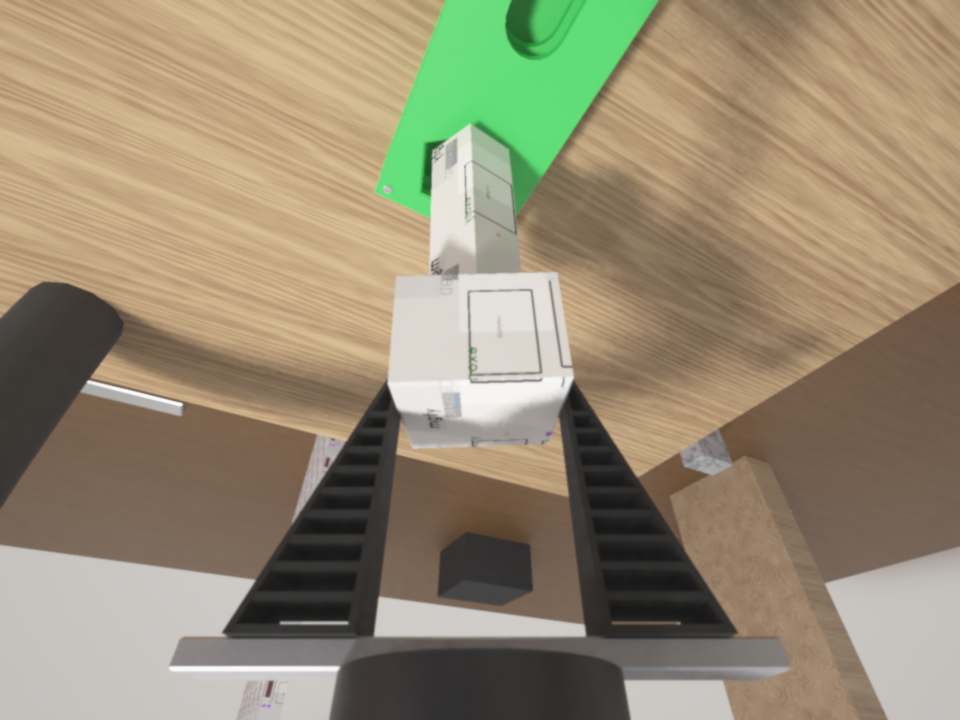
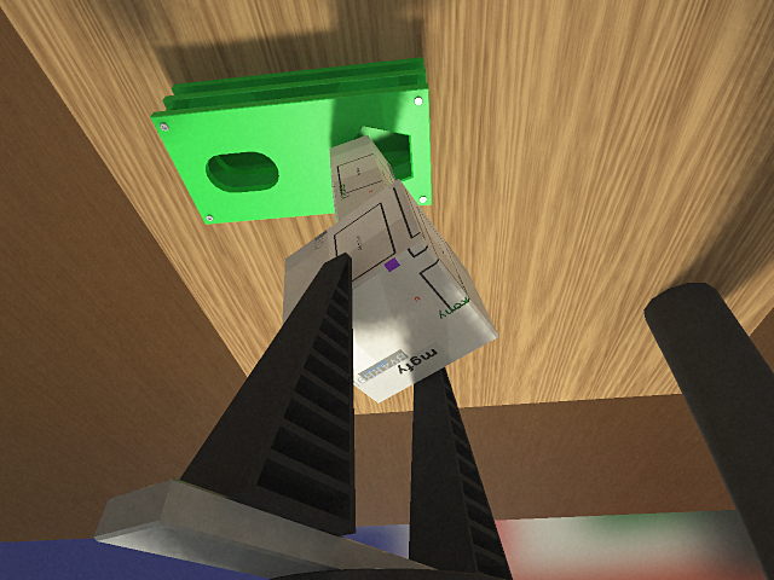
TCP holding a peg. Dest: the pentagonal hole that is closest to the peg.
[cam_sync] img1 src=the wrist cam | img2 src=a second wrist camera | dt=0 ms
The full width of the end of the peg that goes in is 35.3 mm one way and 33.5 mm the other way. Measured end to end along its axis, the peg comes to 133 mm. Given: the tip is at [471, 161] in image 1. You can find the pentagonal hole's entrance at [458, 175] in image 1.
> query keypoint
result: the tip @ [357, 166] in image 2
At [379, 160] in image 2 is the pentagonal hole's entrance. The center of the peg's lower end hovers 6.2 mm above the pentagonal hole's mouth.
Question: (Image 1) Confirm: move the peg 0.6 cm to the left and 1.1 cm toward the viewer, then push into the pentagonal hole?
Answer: No. That move goes the wrong way. Swing the peg's tail end 3° to the left and 11° toward the viewer, pivoting on its tip. Twist it 28° clockwise, as seen from its tail end. Shift the peg 0.6 cm to the left and 1.1 cm away from the viewer. Then push it straight in.

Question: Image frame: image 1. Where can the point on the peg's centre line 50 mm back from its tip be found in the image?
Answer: [473, 237]

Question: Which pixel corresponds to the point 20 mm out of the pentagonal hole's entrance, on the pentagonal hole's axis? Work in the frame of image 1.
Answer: [456, 195]

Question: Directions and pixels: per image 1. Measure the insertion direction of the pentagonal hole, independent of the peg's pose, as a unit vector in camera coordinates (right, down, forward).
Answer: [0.01, -0.75, 0.67]

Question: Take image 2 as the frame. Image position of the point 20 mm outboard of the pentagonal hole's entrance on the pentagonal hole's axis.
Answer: [379, 180]

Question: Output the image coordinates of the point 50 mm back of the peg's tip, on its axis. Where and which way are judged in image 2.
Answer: [367, 210]

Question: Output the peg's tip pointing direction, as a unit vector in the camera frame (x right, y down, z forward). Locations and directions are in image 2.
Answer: [-0.15, -0.63, 0.76]

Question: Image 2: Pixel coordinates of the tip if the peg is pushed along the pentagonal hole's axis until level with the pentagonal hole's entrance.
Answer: [357, 160]

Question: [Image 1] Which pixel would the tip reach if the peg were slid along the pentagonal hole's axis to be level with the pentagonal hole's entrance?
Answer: [471, 155]
